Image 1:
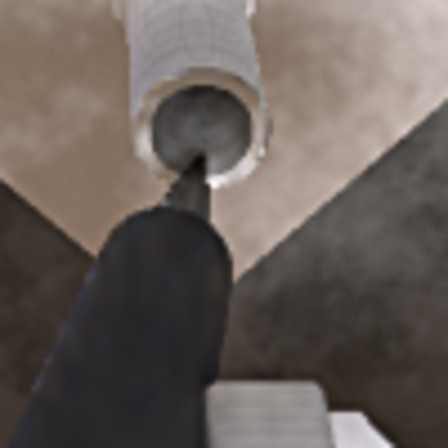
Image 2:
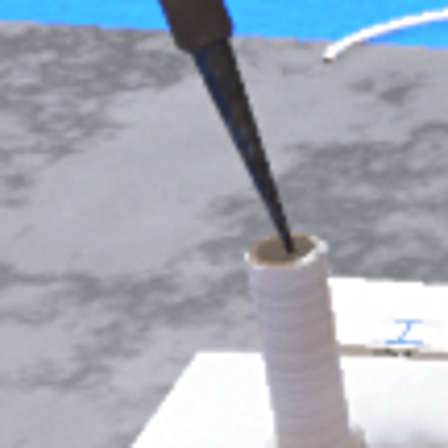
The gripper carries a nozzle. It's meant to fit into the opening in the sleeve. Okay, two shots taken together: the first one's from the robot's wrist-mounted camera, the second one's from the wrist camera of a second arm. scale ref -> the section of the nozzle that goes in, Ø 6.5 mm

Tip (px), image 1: (201, 160)
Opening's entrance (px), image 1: (201, 132)
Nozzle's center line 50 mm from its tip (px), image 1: (143, 342)
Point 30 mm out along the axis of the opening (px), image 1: (224, 320)
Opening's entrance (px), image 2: (285, 249)
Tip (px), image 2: (292, 253)
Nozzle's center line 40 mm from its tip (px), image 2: (195, 10)
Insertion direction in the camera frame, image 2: [0.08, 0.89, 0.45]
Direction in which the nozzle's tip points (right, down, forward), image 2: [0.32, 0.90, 0.29]
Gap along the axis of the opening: 0.3 mm
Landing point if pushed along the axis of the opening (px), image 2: (292, 255)
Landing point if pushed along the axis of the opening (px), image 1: (200, 159)

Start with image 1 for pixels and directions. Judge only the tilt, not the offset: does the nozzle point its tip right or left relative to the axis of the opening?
Right

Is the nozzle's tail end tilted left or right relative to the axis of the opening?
Left

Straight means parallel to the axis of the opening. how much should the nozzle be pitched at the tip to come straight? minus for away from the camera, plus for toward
+16°

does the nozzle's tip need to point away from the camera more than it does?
no

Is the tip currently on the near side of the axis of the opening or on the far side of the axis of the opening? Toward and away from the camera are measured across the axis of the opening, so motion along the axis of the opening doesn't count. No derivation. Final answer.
Far side

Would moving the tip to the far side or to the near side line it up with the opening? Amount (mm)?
Near side, 2.7 mm

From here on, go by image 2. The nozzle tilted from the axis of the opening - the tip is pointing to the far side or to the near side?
Near side

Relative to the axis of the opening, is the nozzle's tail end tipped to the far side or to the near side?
Far side
